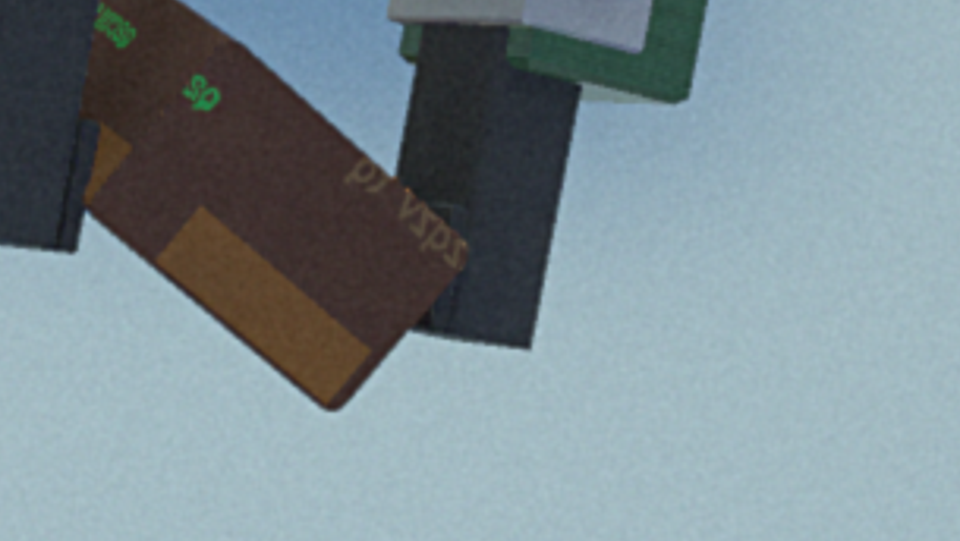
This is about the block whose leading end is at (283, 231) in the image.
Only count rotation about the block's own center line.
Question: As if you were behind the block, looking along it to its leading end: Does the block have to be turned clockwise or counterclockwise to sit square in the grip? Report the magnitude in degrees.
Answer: clockwise, 24 degrees
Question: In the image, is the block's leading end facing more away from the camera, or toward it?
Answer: toward
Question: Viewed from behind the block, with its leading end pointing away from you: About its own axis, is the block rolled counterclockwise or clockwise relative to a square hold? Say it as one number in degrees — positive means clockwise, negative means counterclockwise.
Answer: -24
